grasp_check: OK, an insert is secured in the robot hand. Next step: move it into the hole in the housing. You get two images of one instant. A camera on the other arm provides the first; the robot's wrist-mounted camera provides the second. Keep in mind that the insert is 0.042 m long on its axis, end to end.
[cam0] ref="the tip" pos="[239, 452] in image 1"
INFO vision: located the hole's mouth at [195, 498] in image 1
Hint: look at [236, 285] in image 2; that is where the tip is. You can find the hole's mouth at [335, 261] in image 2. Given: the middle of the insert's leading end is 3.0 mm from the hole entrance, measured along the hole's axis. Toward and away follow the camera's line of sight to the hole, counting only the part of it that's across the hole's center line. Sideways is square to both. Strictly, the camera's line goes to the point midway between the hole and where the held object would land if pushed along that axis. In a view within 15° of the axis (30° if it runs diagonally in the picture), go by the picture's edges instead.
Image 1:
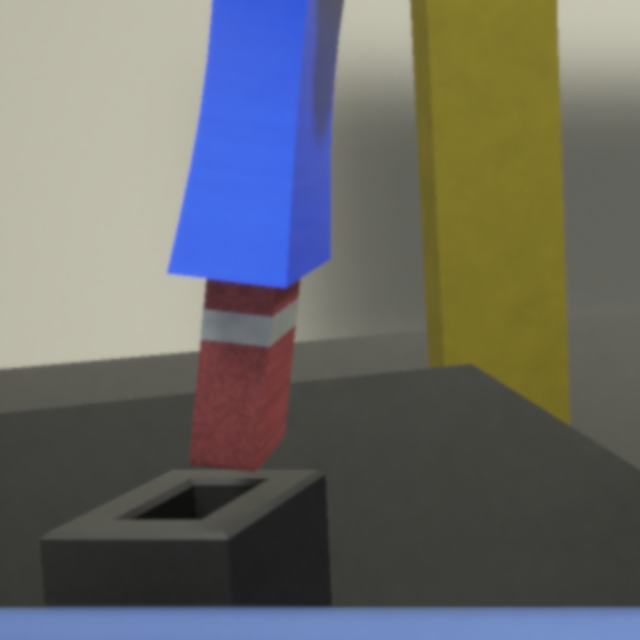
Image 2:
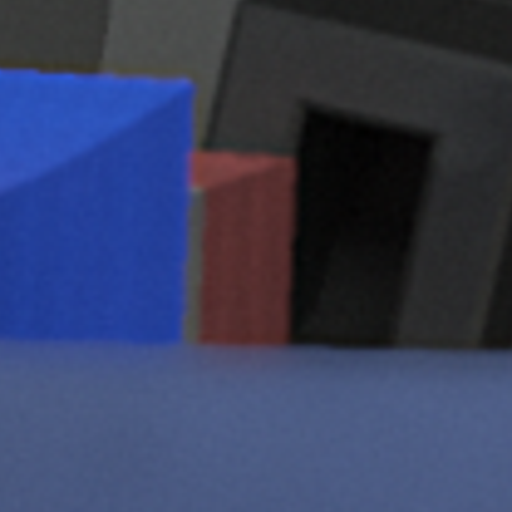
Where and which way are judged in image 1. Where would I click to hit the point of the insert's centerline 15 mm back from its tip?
[260, 236]

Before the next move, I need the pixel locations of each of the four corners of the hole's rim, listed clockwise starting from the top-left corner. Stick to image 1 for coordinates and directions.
[120, 518], [193, 479], [262, 479], [197, 518]

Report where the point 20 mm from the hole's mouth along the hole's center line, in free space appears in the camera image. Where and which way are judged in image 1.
[177, 204]

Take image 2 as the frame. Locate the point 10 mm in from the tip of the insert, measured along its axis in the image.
[120, 335]

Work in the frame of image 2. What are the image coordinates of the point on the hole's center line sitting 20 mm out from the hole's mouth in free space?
[194, 382]

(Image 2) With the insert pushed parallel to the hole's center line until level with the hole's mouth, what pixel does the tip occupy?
[256, 269]

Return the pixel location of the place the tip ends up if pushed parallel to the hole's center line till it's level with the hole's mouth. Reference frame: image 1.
[241, 494]

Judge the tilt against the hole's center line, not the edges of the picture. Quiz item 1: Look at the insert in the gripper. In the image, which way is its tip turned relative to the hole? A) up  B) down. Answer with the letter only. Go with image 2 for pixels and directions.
B

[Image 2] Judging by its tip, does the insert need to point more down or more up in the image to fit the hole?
up

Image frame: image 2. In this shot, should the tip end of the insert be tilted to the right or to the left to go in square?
It should be tilted to the left.

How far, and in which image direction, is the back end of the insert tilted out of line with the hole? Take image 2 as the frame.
8° to the left

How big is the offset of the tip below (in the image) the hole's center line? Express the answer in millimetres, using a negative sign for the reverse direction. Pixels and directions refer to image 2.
0.3

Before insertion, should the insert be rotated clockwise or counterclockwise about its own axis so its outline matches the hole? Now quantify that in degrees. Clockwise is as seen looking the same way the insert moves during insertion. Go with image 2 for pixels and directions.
11° clockwise

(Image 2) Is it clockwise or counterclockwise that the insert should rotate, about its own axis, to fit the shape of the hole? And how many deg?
11° clockwise

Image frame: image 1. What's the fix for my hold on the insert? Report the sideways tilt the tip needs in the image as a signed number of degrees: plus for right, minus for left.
8°

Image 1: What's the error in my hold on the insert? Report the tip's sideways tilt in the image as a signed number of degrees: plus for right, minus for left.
-8°

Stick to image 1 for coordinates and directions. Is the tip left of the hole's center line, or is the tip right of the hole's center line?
right
